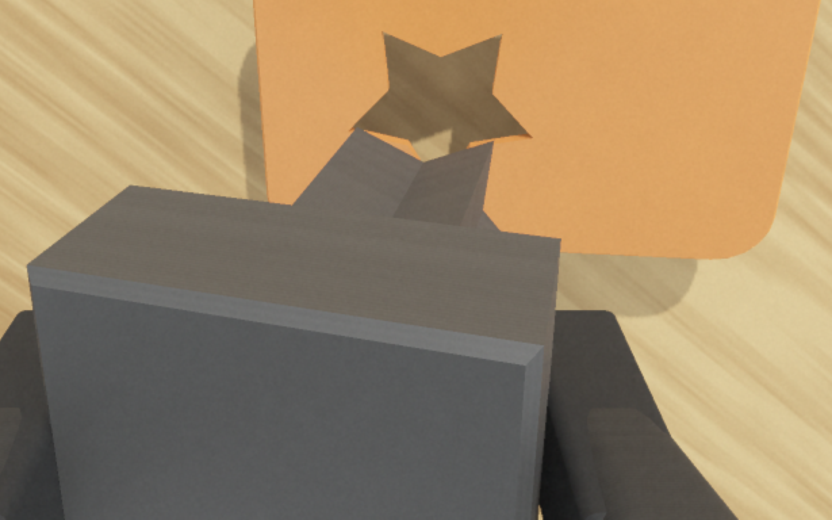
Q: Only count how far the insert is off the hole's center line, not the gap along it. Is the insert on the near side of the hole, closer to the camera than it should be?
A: No
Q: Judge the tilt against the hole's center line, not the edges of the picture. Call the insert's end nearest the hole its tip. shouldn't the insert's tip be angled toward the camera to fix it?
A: yes
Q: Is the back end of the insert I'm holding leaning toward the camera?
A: Yes.
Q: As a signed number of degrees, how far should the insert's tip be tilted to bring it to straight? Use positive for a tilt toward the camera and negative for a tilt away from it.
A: +5°
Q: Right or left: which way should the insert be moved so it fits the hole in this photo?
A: right
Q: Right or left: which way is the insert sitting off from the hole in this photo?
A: left
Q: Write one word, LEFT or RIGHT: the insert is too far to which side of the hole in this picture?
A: LEFT
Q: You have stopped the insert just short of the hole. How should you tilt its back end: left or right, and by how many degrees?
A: Right, 10°
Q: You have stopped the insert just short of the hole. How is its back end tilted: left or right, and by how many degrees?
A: Left, 10°
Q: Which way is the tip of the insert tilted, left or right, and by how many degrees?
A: Right, 10 degrees
